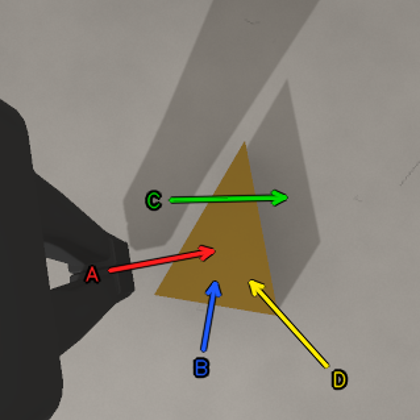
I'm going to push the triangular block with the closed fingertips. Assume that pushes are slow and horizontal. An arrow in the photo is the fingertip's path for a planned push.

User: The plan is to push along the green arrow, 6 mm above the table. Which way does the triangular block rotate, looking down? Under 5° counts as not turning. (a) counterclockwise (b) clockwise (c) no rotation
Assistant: b
